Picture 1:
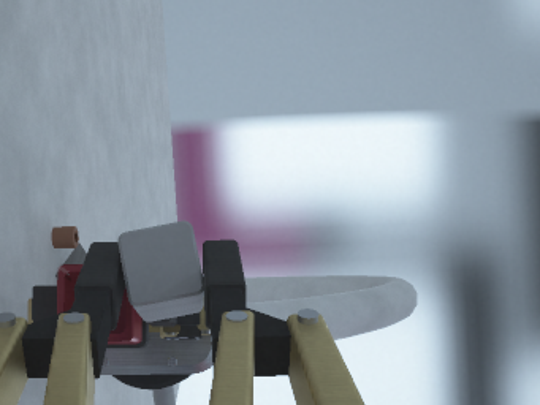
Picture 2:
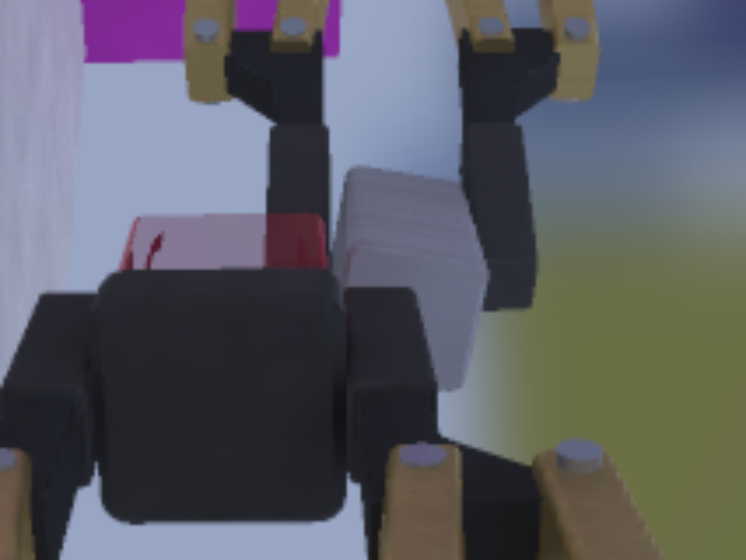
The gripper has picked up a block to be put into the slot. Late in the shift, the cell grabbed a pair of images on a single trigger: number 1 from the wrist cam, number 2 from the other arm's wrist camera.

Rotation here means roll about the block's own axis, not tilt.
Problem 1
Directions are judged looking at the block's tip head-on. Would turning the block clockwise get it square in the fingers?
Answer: no
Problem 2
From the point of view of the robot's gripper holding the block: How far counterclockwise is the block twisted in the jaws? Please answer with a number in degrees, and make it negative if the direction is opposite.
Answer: +10
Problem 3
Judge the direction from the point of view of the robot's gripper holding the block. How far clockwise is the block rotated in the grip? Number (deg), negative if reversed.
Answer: -10
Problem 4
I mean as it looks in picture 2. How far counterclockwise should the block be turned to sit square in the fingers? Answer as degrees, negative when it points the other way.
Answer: +10
